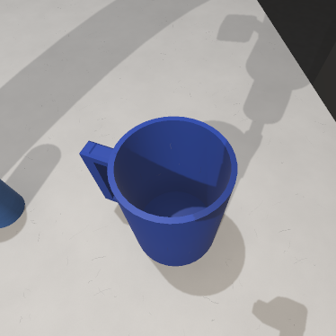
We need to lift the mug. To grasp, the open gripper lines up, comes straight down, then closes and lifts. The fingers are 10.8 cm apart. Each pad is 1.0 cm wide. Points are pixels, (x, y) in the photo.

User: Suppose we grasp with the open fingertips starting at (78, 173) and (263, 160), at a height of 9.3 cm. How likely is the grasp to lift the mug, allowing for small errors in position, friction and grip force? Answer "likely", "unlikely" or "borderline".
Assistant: likely
